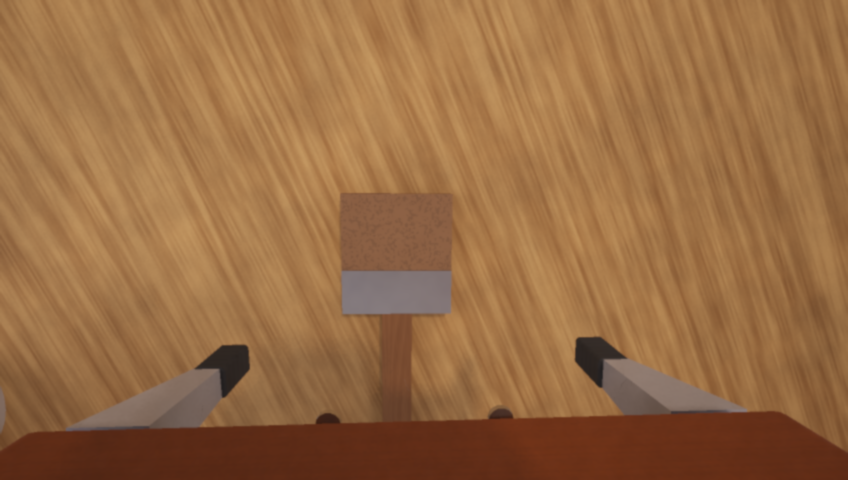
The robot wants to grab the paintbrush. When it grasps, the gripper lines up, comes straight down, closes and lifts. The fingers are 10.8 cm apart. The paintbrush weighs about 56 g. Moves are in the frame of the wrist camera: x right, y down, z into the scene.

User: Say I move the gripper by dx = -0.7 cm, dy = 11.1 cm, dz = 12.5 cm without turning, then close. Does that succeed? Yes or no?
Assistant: Yes
